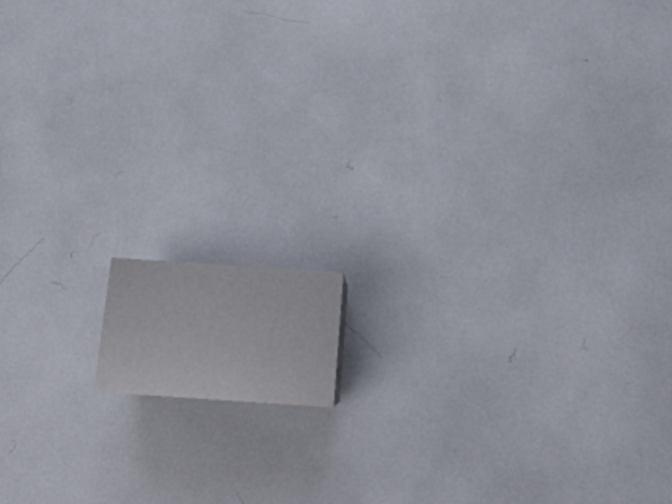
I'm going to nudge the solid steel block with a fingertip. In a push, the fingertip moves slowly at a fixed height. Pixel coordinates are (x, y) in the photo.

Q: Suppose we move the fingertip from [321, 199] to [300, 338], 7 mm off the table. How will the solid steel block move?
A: It slides, and turns clockwise by about 35° (seen from above).

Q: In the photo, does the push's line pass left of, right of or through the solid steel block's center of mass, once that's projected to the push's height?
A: Right of it

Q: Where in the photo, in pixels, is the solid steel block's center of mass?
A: [232, 334]
